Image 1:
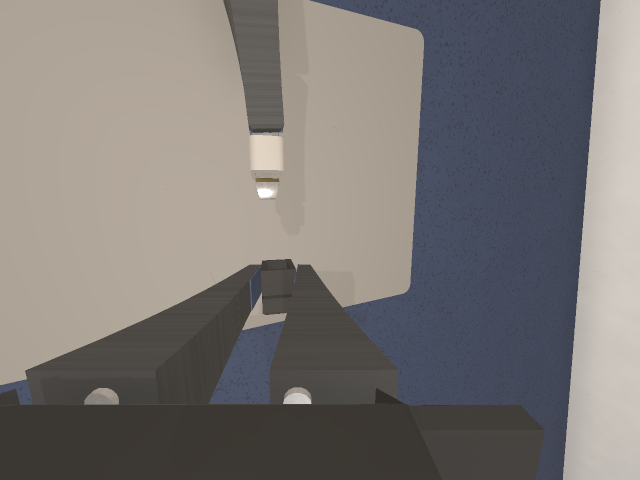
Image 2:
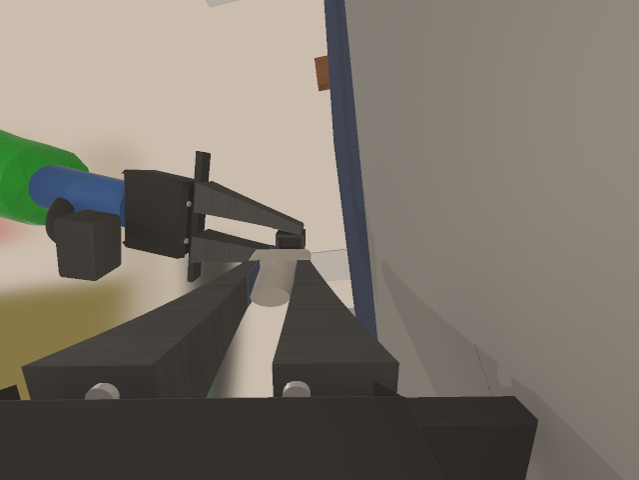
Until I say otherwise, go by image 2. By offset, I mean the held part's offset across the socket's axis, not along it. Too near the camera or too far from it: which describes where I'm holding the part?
Too near the camera.
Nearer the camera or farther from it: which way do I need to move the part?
Farther from it.
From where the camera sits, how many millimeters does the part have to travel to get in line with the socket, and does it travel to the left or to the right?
1.5 mm, to the right
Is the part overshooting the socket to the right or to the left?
left
